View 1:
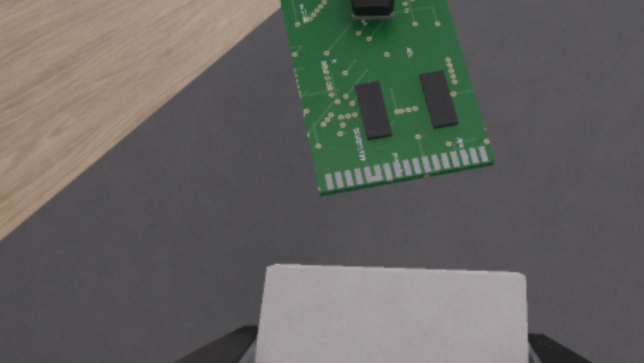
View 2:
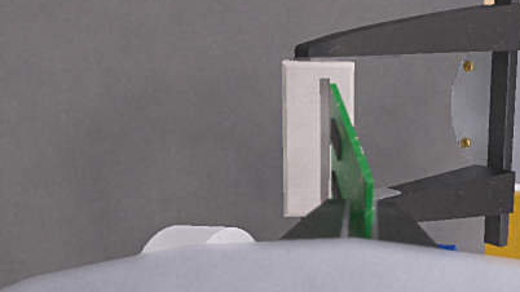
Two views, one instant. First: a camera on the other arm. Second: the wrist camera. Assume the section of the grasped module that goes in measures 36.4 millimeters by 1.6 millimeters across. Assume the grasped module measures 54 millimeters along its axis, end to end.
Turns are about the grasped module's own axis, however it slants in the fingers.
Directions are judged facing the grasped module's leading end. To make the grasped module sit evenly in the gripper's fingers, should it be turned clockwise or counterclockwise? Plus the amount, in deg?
1° counterclockwise
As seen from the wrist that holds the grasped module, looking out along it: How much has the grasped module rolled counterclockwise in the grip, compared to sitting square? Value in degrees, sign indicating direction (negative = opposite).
1
